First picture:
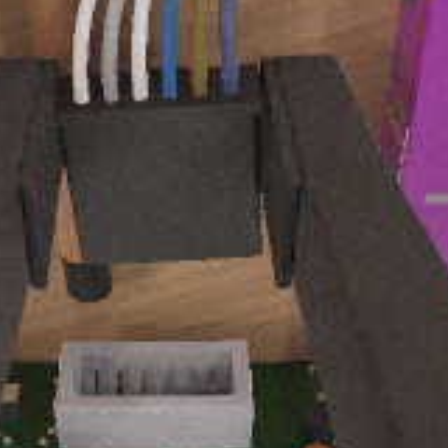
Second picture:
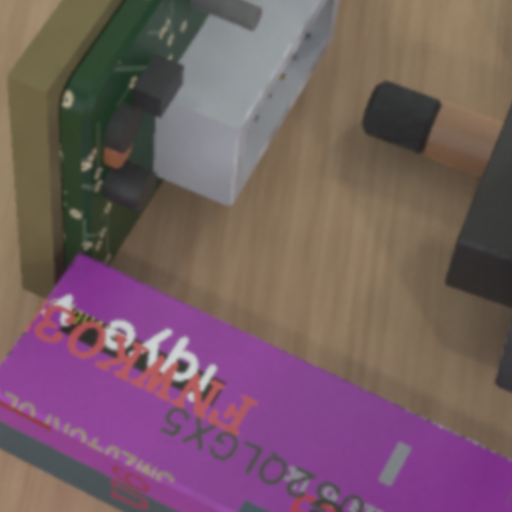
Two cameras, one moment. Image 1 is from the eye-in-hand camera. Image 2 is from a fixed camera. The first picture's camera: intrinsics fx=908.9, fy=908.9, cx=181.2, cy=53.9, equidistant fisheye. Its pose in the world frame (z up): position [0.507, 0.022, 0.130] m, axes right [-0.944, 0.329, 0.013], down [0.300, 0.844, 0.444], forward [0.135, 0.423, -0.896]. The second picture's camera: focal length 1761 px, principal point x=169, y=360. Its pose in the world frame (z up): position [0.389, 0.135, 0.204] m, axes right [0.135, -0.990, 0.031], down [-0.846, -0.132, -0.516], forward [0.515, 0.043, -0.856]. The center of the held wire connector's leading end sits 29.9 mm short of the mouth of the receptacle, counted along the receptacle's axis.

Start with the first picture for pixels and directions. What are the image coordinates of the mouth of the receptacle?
x=154, y=372
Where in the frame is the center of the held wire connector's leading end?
x=172, y=240
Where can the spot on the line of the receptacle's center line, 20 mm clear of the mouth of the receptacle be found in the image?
x=151, y=289
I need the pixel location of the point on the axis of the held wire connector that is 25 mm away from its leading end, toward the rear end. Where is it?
x=157, y=104
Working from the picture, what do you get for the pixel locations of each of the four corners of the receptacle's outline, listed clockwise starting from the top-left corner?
x=76, y=350, x=232, y=349, x=236, y=395, x=71, y=395
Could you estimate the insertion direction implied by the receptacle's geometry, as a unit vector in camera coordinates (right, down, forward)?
[0.00, 0.90, 0.44]
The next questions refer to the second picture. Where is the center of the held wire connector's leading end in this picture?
x=480, y=185
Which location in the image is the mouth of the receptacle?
x=289, y=82
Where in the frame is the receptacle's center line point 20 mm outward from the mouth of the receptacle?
x=423, y=136
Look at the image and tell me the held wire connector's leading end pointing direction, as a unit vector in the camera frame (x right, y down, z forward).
[-0.92, -0.34, 0.17]
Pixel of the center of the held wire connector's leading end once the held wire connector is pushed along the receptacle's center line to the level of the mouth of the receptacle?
x=278, y=102
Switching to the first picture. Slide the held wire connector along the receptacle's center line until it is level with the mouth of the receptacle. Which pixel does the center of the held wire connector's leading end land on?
x=174, y=370
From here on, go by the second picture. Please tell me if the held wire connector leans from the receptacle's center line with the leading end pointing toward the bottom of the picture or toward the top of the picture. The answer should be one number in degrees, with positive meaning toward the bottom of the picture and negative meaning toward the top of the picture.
+4
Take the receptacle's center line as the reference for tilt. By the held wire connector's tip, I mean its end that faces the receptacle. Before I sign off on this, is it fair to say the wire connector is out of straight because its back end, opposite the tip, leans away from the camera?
Yes
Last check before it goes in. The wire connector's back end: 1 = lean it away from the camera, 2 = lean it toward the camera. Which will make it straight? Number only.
2
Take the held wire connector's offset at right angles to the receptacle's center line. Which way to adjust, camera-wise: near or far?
Far.
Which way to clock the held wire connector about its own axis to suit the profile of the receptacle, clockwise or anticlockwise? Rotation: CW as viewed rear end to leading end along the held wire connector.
anticlockwise
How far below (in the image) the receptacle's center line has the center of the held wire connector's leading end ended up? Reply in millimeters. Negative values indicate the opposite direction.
+3.1
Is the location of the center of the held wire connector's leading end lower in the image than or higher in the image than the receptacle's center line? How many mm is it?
lower, 3.1 mm
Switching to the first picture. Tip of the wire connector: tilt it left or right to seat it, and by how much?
Left by 5°
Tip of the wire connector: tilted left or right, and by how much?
Right by 5°
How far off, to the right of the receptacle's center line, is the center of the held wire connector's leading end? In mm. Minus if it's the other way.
+3.6
